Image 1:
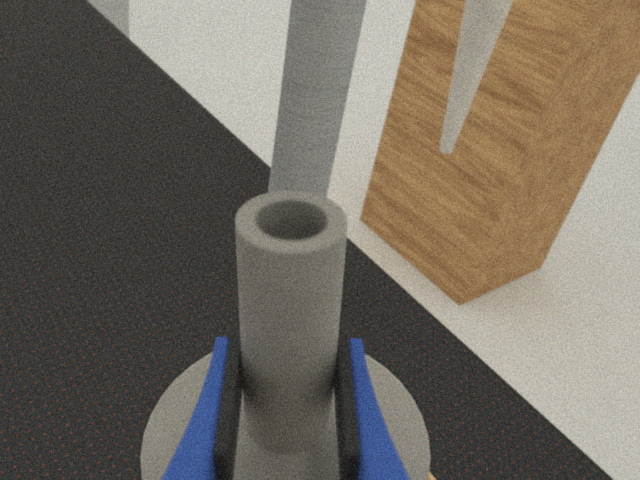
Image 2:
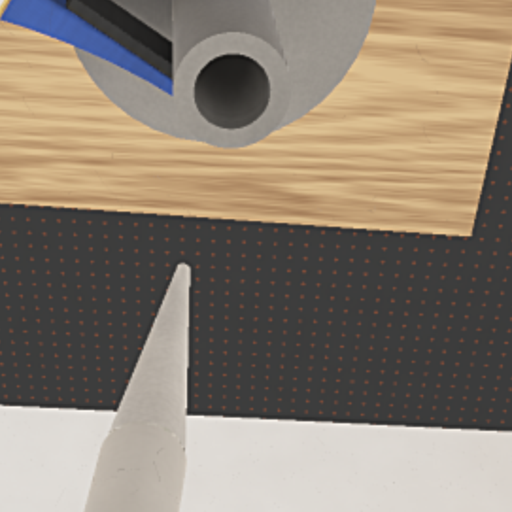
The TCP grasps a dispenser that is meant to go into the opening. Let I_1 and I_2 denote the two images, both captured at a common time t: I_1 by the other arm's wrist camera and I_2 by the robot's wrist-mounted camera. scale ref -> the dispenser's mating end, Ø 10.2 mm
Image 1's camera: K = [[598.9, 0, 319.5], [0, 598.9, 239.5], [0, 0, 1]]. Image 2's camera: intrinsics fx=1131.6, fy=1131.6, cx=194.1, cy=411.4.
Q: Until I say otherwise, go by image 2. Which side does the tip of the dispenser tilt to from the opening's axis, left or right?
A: Right

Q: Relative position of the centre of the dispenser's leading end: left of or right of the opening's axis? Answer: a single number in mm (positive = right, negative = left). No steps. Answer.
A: -9.3

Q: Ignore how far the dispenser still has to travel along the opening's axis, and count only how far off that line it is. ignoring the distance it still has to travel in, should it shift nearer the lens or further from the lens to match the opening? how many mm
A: nearer the lens, 24.8 mm
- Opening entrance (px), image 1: [291, 219]
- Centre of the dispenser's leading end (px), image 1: [445, 150]
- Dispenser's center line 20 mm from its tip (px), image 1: [479, 31]
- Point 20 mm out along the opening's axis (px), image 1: [294, 100]
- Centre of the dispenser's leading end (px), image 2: [183, 269]
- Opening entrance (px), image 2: [232, 92]
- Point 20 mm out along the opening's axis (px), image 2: [238, 142]
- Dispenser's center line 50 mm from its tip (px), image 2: [142, 463]
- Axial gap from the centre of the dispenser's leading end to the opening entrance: 8.6 mm
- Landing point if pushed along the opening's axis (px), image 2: [182, 244]
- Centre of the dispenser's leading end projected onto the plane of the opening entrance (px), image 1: [437, 194]
